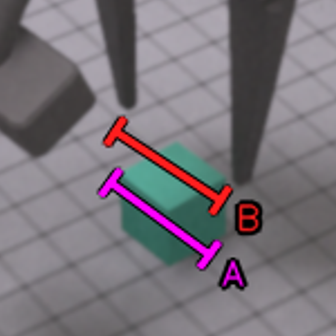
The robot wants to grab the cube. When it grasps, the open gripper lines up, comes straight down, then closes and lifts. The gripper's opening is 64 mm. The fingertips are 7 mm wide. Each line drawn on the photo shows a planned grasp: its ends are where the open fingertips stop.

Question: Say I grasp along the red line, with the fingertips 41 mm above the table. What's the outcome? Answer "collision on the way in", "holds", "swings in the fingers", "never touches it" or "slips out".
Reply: never touches it
